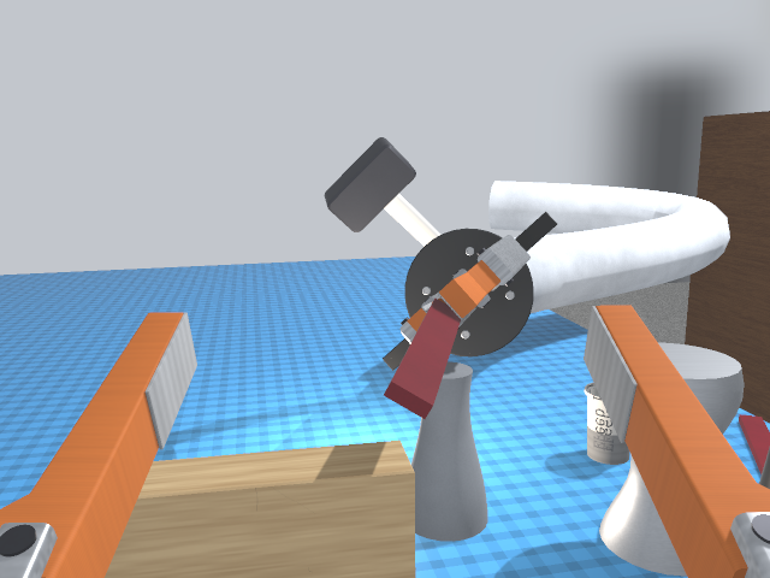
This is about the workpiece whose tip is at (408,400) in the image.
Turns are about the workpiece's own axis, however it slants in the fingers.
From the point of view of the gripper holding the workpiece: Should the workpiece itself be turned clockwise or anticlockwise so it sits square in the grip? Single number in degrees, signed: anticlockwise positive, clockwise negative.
+18.2
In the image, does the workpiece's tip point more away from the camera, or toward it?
toward
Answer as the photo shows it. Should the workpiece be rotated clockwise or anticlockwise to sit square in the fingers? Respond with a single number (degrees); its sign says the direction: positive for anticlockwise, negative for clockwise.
-18.2
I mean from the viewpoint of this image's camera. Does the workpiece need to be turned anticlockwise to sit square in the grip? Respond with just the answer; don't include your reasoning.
no
